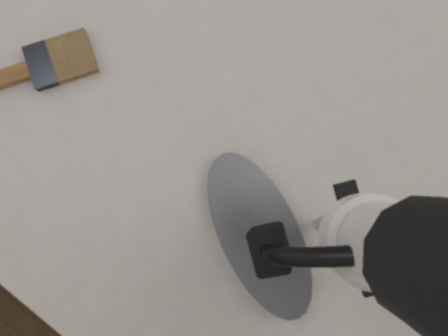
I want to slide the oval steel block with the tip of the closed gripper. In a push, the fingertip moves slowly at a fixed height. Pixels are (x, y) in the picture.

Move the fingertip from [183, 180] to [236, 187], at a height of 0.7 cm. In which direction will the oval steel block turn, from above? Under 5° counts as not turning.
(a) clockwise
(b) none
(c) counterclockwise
a
